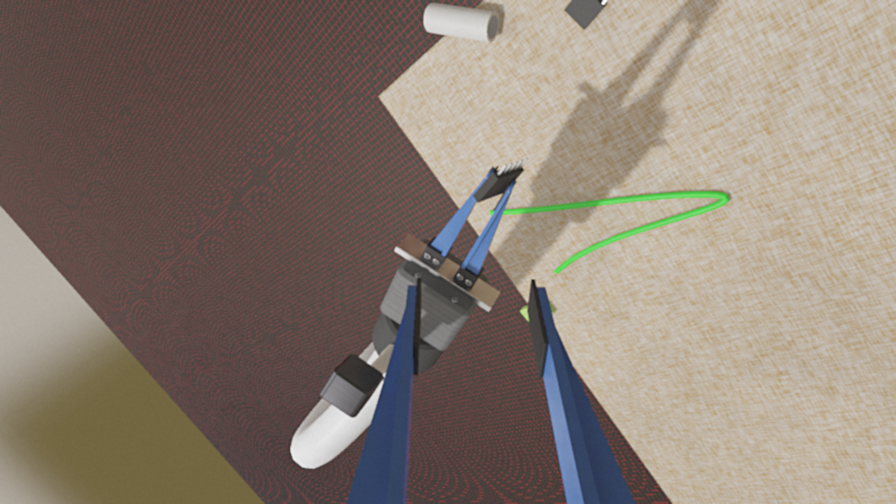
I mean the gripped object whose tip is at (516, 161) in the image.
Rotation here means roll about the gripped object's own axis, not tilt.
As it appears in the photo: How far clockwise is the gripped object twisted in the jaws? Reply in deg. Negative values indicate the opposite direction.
24
